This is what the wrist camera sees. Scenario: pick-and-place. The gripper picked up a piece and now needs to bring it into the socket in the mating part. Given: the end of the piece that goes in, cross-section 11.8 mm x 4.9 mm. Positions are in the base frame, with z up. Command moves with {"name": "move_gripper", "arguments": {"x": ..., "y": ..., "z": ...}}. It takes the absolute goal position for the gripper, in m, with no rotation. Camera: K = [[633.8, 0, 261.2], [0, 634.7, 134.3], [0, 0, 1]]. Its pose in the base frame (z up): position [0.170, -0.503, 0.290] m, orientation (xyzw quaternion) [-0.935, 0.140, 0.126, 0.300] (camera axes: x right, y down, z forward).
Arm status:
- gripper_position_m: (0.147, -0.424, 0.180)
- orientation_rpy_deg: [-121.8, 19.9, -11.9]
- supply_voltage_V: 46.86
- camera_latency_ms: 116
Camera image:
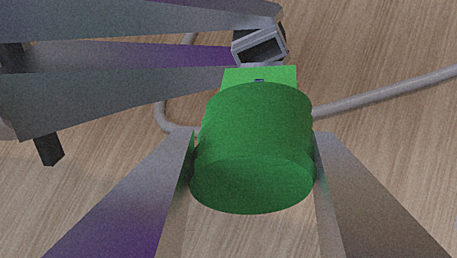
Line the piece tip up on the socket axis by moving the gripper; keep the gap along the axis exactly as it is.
{"name": "move_gripper", "arguments": {"x": 0.147, "y": -0.423, "z": 0.181}}
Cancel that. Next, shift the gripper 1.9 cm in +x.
{"name": "move_gripper", "arguments": {"x": 0.166, "y": -0.424, "z": 0.180}}
